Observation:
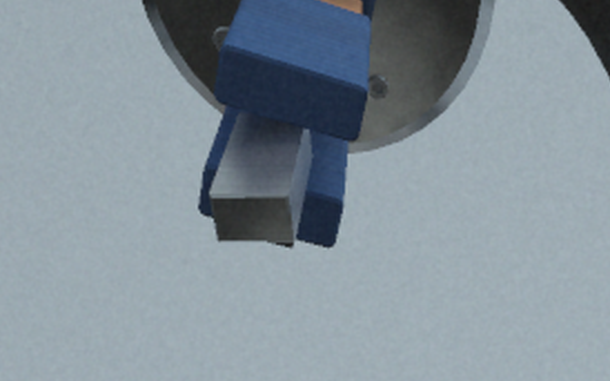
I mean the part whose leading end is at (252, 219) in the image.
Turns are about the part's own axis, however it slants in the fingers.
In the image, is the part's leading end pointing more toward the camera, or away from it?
toward

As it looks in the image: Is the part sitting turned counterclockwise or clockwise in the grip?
counterclockwise

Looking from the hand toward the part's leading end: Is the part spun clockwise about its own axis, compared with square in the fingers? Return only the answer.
yes
